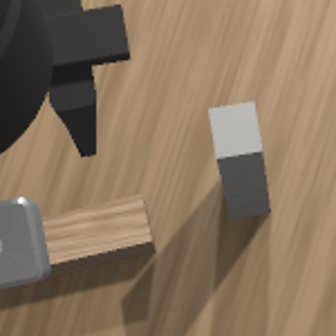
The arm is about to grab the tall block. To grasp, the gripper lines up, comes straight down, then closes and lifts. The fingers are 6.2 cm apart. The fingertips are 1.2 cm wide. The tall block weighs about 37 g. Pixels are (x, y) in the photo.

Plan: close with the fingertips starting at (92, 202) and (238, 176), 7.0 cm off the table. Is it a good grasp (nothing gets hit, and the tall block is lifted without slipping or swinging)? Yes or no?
No
